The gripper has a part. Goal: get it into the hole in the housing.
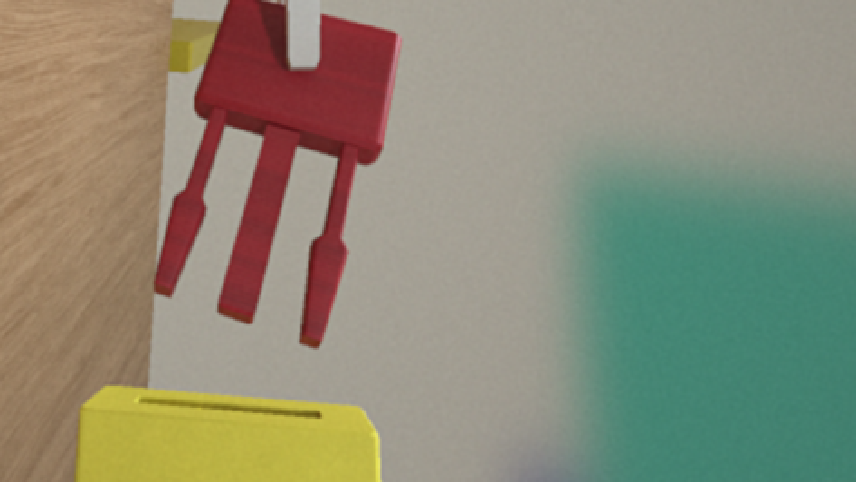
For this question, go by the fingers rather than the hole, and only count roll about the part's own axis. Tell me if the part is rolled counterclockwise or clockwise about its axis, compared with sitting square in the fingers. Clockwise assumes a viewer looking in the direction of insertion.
Clockwise
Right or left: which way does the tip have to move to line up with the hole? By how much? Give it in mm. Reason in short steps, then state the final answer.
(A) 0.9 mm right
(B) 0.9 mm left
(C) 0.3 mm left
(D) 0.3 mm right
Tip at (234, 316), hole at (226, 406)
Gap along the axis ≈ 12.8 mm
Pushed straight in, it lands at (233, 422)
Its miss has a component of 6.8 px right
Scale that way ≈ 7.38 px/mm
Offset = 6.8 / 7.38 = 0.9 mm
Final answer: B
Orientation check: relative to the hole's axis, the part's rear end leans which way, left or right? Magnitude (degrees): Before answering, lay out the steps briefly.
Tip at (234, 316)
30 mm back along its center line: (284, 126)
If it were straight, that would be at (236, 97)
The difference has a component of 49.9 px right
At about 6.61 px/mm, that's 49.9 / 6.61 = 7.5 mm
Its rear end leans asin(7.5 / 30) = 14° that way, so its tip points left
Final answer: 14° right
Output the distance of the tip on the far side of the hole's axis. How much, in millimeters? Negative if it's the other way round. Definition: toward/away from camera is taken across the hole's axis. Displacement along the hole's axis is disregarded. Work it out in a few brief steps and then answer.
Tip at (234, 316), hole at (226, 406)
Gap along the axis ≈ 12.8 mm
Pushed straight in, it lands at (233, 422)
Its miss has a component of 15.2 px to the near side
Scale that way ≈ 1.52 px/mm
Offset = 15.2 / 1.52 = 10.0 mm
Final answer: -10.0
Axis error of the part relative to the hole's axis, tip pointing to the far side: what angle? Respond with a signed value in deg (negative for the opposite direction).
-19
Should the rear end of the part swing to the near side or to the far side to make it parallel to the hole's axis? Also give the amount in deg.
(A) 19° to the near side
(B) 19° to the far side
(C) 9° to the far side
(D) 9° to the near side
A
